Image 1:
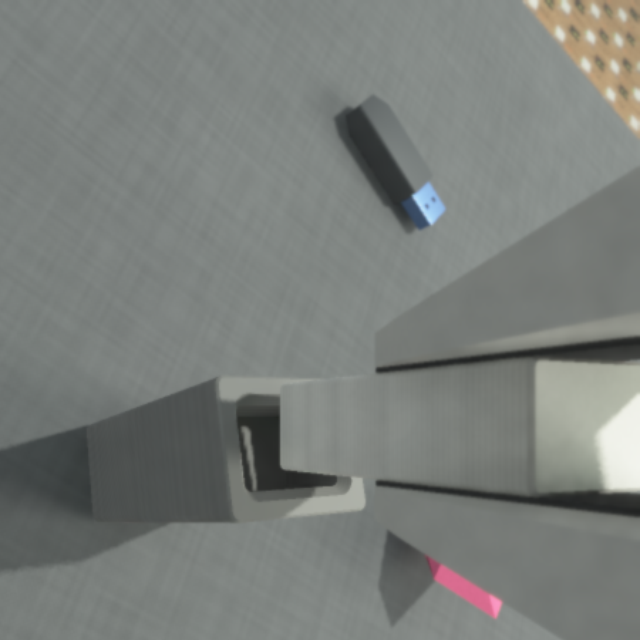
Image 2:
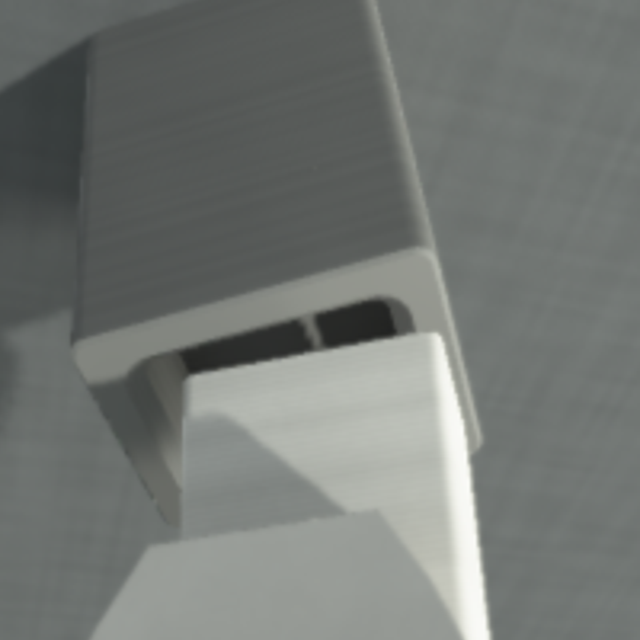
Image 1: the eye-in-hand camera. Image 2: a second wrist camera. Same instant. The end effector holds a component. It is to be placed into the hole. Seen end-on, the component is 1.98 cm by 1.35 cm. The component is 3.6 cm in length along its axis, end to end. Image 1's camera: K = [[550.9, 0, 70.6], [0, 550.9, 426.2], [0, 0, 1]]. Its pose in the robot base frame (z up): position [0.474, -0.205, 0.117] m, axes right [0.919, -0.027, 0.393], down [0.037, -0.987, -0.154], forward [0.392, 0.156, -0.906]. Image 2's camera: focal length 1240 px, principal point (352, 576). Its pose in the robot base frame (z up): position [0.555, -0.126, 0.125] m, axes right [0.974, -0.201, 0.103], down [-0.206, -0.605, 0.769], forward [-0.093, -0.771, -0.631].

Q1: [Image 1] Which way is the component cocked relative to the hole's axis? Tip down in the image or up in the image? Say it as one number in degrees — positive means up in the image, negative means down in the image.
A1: 8

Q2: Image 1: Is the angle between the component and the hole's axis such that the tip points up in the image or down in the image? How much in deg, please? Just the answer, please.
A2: Up, 8 degrees

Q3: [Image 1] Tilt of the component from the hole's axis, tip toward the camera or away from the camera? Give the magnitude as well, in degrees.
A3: Away, 6 degrees

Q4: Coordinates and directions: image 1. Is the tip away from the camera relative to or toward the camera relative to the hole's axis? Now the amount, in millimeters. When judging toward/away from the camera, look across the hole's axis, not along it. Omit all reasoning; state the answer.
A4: Away, 4.1 mm

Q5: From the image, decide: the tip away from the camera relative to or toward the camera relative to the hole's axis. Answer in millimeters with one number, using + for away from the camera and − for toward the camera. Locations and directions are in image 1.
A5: 4.1
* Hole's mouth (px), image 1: (295, 445)
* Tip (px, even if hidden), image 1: (329, 426)
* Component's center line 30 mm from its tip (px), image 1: (534, 426)
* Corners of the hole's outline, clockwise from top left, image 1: (241, 403), (334, 403), (345, 485), (252, 492)
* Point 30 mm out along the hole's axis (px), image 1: (492, 413)
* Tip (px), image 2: (328, 403)
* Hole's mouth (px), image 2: (288, 405)
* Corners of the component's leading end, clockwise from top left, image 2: (187, 375), (433, 330), (458, 429), (237, 467)
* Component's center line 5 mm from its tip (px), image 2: (331, 455)
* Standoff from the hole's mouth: 3.8 mm
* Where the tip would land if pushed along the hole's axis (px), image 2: (324, 371)
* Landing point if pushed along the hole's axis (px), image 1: (310, 430)
